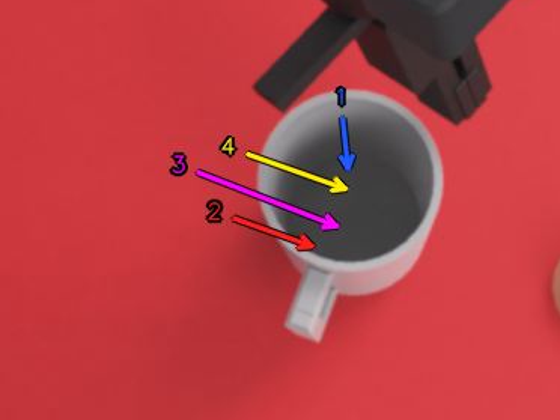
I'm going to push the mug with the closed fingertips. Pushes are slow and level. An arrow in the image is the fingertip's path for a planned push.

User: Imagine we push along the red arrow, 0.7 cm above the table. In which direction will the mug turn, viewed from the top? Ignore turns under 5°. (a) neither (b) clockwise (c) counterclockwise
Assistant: c
